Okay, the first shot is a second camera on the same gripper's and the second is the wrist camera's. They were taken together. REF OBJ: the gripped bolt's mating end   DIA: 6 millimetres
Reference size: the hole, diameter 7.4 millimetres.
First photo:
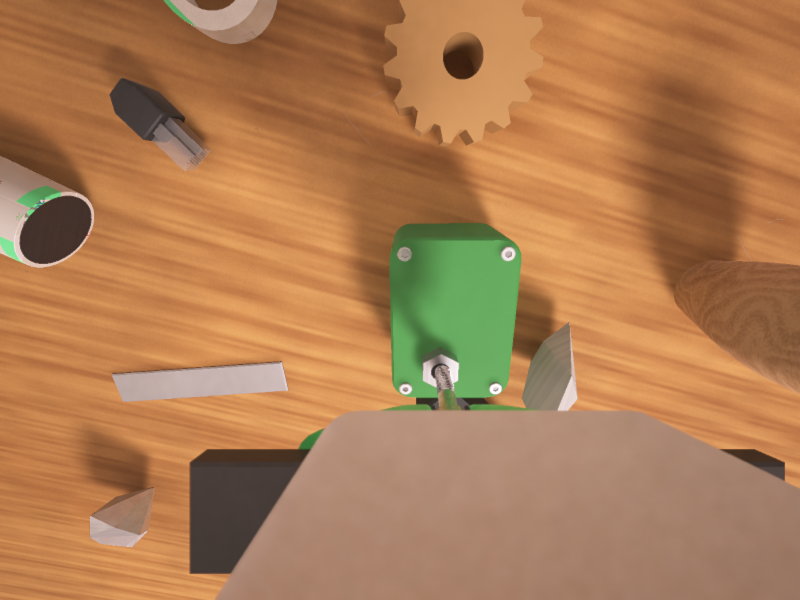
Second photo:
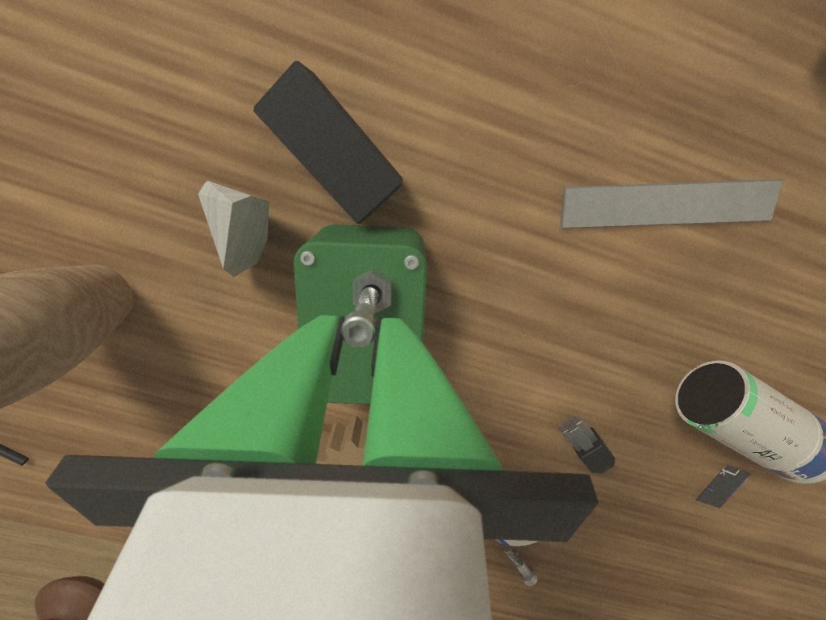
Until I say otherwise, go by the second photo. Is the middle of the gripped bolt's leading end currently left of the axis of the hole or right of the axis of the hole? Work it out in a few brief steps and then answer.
Tip at (369, 295), hole at (371, 294)
Gap along the axis ≈ 0.1 mm
Pushed straight in, it lands at (369, 294)
Its miss has a component of 1.8 px left
Scale that way ≈ 2.93 px/mm
Offset = 1.8 / 2.93 = 0.6 mm
=> Left
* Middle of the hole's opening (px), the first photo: (440, 372)
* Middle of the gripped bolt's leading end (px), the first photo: (442, 371)
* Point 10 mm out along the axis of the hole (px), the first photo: (443, 387)
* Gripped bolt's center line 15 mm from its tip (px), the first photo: (446, 395)
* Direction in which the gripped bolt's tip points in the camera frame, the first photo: [0.00, -0.34, 0.94]
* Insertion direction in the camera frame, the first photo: [0.00, -0.34, 0.94]
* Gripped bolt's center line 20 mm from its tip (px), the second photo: (362, 317)
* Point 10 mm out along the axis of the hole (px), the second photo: (368, 305)
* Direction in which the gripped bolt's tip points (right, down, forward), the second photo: [0.00, -0.37, 0.93]
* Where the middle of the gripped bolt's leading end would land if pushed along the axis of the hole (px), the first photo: (442, 371)
